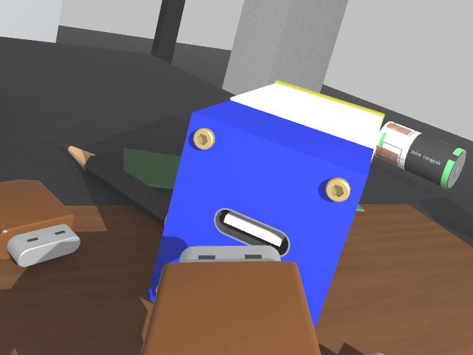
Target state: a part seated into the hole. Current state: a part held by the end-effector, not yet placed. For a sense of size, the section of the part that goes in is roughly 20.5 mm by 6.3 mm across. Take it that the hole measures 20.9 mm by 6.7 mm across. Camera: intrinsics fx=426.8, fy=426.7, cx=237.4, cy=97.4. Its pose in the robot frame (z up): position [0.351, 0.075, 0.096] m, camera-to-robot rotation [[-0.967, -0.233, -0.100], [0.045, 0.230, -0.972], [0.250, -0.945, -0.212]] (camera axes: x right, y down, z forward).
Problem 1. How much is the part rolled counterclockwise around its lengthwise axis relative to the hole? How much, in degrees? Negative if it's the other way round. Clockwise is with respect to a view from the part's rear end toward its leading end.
15
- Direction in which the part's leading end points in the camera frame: [-0.02, -0.21, 0.98]
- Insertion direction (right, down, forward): [0.35, -0.12, 0.93]
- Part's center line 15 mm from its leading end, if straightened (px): (198, 299)
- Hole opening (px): (250, 232)
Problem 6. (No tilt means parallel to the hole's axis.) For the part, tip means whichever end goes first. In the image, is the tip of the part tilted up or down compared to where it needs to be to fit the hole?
up
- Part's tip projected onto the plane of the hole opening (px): (266, 212)
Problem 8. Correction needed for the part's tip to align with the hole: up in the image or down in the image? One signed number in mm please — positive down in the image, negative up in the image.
6
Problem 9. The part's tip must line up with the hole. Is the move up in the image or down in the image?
Down
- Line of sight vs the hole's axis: 30°
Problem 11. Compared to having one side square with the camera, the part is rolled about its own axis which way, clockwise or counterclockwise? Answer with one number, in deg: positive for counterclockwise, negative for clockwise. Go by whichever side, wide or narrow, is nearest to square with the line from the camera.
0
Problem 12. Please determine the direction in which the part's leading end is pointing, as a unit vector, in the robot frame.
[-0.03, -1.00, -0.01]
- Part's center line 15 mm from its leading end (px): (230, 310)
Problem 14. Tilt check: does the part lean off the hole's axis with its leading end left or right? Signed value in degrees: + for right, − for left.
-21
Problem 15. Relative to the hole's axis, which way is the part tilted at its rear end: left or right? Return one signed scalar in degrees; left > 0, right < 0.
-21
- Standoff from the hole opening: 26 mm
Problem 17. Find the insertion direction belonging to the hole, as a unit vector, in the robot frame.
[-0.40, -0.92, 0.00]
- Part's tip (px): (230, 259)
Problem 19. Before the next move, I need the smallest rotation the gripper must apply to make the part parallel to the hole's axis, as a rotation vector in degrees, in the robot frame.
[-1, 0, -22]
